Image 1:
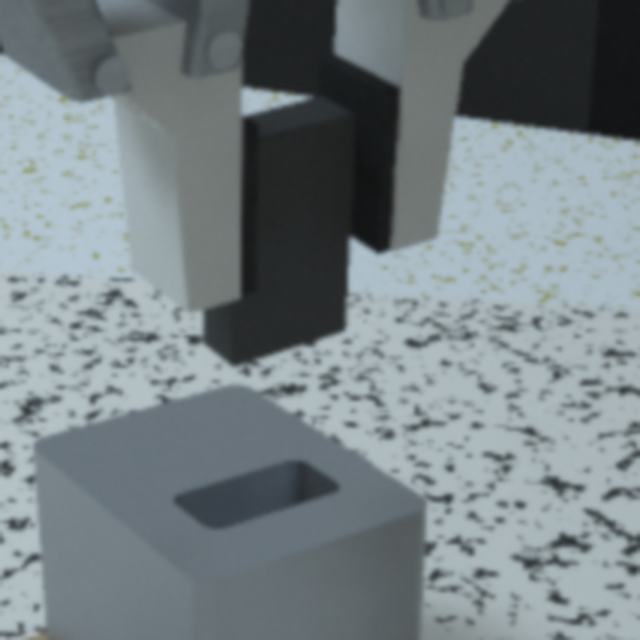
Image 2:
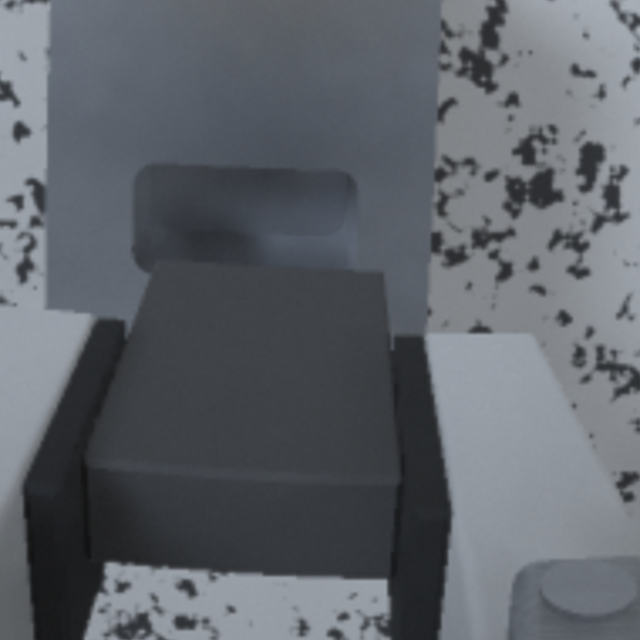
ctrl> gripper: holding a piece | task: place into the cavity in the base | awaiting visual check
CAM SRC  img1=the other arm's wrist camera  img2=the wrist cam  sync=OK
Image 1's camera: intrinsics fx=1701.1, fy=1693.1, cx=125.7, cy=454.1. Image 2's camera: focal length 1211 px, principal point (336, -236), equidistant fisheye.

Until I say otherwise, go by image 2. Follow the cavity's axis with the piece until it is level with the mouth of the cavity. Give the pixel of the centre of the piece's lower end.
(269, 232)
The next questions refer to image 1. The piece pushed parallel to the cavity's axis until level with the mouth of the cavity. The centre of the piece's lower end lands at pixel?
(274, 490)
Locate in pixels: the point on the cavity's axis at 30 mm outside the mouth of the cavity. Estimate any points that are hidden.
(255, 307)
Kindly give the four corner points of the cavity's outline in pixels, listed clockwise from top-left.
(166, 497), (298, 457), (347, 489), (211, 532)
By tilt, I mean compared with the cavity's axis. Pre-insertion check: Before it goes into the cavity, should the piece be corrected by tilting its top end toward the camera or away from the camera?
Its top end should be tilted 6° away from the camera.
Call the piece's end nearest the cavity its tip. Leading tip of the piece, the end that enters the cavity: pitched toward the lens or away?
Away
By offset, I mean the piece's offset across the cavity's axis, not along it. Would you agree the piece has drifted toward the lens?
No
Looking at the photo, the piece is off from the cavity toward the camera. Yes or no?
No
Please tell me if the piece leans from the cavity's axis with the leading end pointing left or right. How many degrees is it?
left, 1°
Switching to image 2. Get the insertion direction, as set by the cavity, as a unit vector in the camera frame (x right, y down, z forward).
[-0.05, 0.11, 0.99]
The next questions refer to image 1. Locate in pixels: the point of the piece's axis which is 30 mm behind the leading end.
(278, 143)
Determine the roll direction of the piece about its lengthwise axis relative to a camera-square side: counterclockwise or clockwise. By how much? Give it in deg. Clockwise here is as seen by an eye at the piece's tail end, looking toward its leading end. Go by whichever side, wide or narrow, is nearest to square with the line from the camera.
counterclockwise, 34°
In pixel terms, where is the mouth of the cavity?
(257, 493)
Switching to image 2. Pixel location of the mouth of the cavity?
(244, 224)
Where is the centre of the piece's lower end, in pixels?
(268, 307)
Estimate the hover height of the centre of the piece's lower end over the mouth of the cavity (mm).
25 mm
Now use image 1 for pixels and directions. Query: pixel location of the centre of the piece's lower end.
(274, 339)
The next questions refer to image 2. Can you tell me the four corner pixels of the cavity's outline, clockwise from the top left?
(133, 161), (359, 170), (355, 283), (131, 274)
